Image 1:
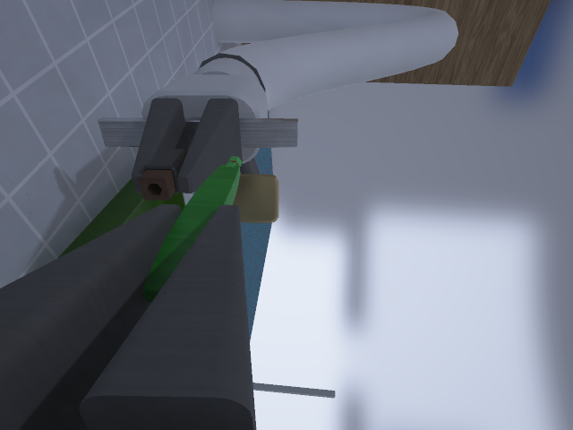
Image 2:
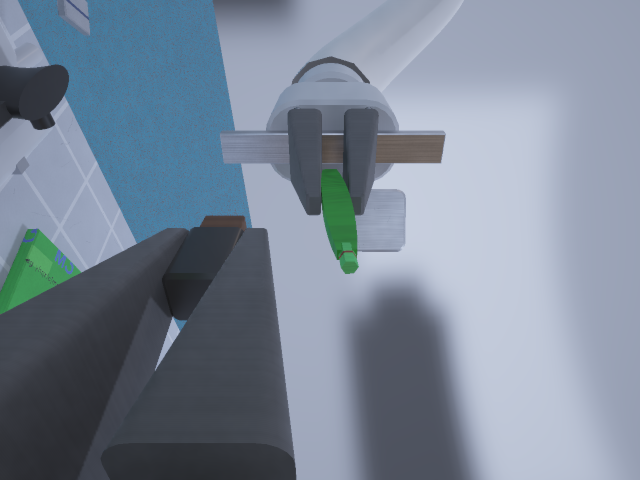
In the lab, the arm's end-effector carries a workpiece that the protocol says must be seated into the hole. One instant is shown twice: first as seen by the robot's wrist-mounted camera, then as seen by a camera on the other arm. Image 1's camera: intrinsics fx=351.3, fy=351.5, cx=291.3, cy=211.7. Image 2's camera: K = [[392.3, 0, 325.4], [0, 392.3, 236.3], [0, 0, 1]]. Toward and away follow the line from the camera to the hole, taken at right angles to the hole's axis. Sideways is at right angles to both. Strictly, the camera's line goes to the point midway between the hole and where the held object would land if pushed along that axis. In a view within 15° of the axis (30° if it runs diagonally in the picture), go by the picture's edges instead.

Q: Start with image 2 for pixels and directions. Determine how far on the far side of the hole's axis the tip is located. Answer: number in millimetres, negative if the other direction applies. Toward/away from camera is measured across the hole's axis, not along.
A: 6
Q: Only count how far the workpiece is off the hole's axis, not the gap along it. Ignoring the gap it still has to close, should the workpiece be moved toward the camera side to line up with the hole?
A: Yes
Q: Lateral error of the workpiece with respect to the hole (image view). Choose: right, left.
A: Right
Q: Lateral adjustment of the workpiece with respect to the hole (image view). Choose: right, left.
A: Left
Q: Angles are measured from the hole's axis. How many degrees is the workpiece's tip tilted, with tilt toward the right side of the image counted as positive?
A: 4°
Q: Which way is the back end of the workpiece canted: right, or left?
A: It's canted left.
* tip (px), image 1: [235, 161]
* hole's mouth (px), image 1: [154, 189]
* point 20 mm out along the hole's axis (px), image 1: [133, 217]
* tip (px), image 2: [349, 267]
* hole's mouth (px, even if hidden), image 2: [227, 231]
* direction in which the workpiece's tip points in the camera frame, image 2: [0.08, 0.53, -0.85]
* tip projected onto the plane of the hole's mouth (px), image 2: [350, 268]
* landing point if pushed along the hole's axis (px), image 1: [235, 161]
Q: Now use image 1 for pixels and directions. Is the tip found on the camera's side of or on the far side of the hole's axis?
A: camera's side
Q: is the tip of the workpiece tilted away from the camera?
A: no
